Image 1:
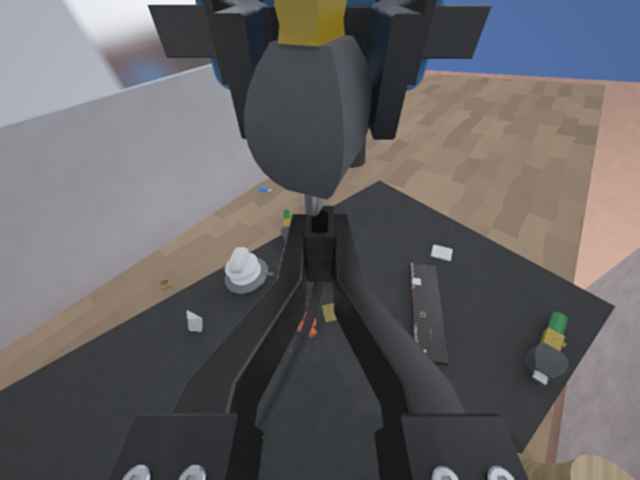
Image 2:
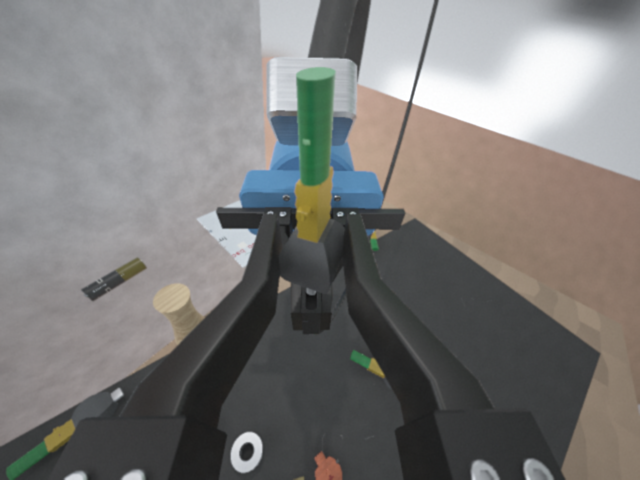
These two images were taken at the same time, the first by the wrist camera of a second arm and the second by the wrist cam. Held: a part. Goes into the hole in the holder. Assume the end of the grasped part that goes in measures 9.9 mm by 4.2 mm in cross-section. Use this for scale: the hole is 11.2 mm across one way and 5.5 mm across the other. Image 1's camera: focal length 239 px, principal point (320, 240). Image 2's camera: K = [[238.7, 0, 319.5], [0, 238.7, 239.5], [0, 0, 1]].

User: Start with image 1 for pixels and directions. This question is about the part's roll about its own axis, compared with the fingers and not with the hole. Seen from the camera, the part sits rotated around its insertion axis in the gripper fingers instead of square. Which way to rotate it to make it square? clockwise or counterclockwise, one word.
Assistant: counterclockwise
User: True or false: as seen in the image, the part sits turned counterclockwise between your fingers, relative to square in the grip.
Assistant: False
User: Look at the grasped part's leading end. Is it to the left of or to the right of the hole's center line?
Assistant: left
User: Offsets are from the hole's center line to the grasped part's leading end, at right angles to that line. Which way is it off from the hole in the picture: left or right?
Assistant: Left
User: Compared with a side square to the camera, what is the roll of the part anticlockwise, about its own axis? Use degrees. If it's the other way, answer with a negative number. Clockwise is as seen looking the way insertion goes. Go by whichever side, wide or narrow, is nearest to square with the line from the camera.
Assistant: -23
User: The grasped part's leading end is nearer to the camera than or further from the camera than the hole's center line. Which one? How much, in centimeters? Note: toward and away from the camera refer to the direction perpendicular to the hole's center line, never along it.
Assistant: nearer, 0.18 cm
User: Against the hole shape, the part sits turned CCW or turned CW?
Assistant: CW
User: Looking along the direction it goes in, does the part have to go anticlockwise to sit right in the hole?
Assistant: Yes
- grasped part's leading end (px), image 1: (316, 205)
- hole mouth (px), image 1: (319, 220)
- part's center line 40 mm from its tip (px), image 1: (313, 15)
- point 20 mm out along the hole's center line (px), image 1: (319, 162)
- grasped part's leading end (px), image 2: (313, 286)
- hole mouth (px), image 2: (311, 298)
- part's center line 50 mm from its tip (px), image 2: (314, 196)
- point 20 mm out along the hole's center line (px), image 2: (311, 273)
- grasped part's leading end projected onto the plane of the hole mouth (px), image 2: (313, 294)
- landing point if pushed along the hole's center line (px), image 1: (316, 224)
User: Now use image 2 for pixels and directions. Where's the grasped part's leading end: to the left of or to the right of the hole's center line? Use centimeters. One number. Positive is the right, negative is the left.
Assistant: +0.11
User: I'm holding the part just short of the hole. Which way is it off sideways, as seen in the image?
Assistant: Right.
